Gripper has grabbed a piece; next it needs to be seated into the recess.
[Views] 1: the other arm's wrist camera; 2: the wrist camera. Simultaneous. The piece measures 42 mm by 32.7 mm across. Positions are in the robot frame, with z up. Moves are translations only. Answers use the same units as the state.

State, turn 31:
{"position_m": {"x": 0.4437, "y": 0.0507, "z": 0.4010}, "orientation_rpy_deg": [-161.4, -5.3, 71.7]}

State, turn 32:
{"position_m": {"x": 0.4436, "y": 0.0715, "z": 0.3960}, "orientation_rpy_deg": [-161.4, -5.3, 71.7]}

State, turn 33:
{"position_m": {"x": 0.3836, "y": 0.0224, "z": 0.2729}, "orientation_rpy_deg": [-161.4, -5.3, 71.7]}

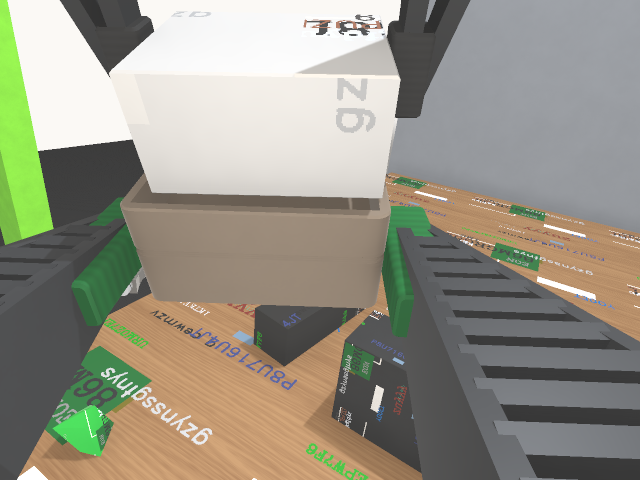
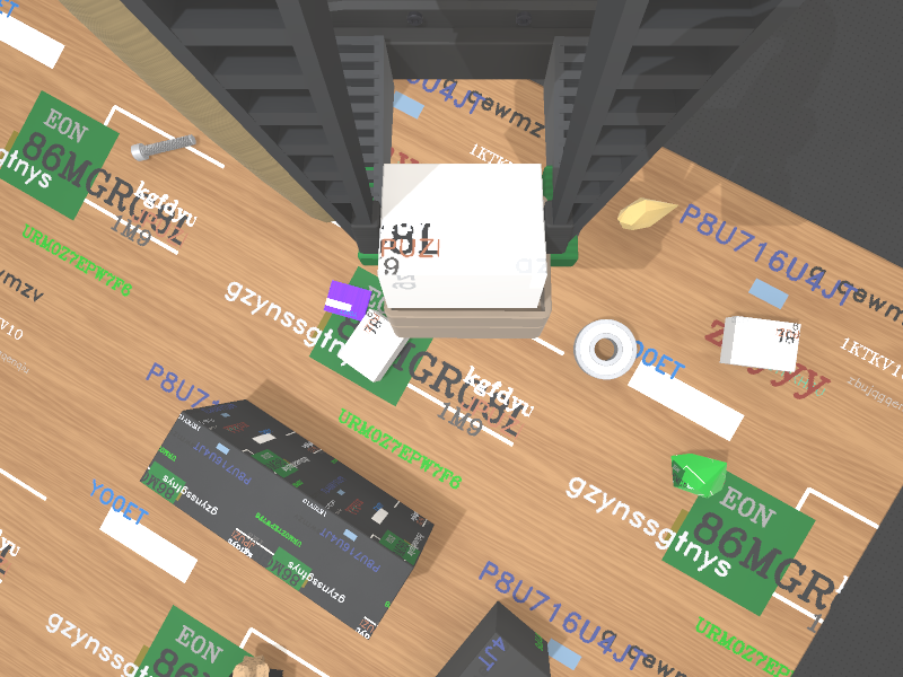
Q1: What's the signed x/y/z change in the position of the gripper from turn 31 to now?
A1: {"x": -0.0601, "y": -0.0283, "z": -0.1281}
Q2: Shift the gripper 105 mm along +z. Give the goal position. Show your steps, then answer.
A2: Now at {"x": 0.3836, "y": 0.0224, "z": 0.2729}
Move by {"x": 0.0000, "y": 0.0000, "z": 0.1050}
x: 0.3836 + 0.0000 = 0.3836
y: 0.0224 + 0.0000 = 0.0224
z: 0.2729 + 0.1050 = 0.3779
=> {"x": 0.3836, "y": 0.0224, "z": 0.3779}
